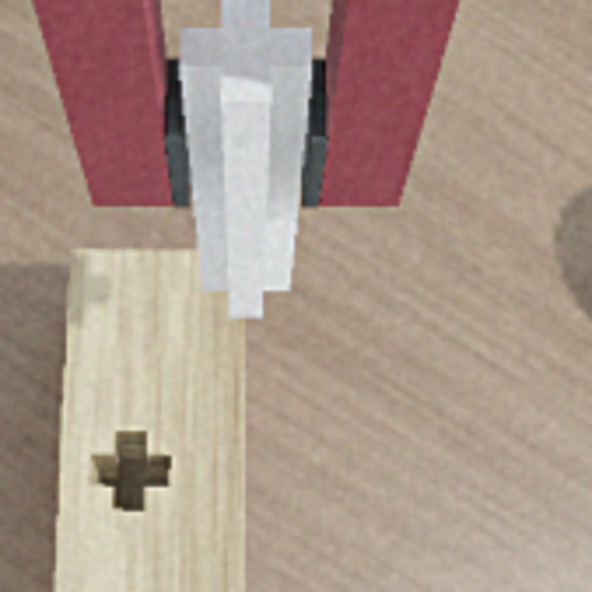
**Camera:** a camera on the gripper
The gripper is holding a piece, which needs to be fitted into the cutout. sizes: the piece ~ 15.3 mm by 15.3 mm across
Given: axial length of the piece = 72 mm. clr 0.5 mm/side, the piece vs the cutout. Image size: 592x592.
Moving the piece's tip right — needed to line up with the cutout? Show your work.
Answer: Tip at (246, 275), cutout at (129, 470)
Gap along the axis ≈ 32.3 mm
Pushed straight in, it lands at (238, 334)
Its miss has a component of 111.1 px right
Scale that way ≈ 4.95 px/mm
Offset = 111.1 / 4.95 = 22.4 mm
Answer: No

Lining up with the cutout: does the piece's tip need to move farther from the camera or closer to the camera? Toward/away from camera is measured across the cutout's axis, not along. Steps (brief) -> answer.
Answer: Tip at (246, 275), cutout at (129, 470)
Gap along the axis ≈ 32.3 mm
Pushed straight in, it lands at (238, 334)
Its miss has a component of 134.7 px farther from the camera
Scale that way ≈ 4.77 px/mm
Offset = 134.7 / 4.77 = 28.2 mm
Answer: Closer

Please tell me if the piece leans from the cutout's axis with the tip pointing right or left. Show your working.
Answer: Tip at (246, 275)
50 mm back along its center line: (246, 138)
If it were straight, that would be at (264, 137)
The difference has a component of 18.7 px left
At about 7.39 px/mm, that's 18.7 / 7.39 = 2.5 mm
Its rear end leans asin(2.5 / 50) = 3° that way, so its tip points right
Answer: Right
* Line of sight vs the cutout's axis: 12 degrees
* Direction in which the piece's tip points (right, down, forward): [0.00, 0.34, 0.94]
